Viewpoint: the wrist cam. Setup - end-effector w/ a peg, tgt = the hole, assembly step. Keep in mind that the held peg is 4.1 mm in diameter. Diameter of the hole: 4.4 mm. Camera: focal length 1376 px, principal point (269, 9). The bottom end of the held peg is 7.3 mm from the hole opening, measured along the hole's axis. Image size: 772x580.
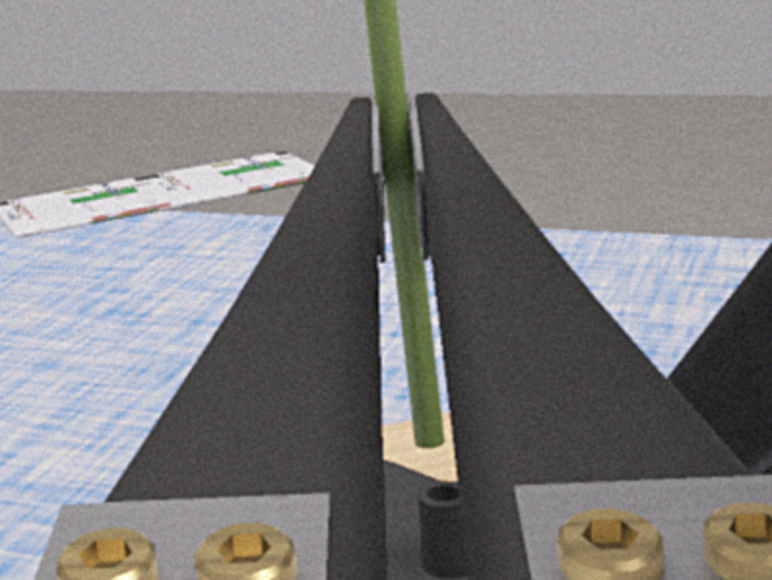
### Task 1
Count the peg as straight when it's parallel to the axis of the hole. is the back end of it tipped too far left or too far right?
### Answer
left

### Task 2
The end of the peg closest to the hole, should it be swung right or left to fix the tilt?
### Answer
It should be swung left.
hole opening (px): (443, 493)
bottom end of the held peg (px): (429, 441)
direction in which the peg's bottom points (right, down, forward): [0.12, 0.98, 0.14]
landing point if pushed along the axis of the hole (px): (433, 493)
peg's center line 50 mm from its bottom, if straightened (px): (403, 69)
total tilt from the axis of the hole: 2 degrees
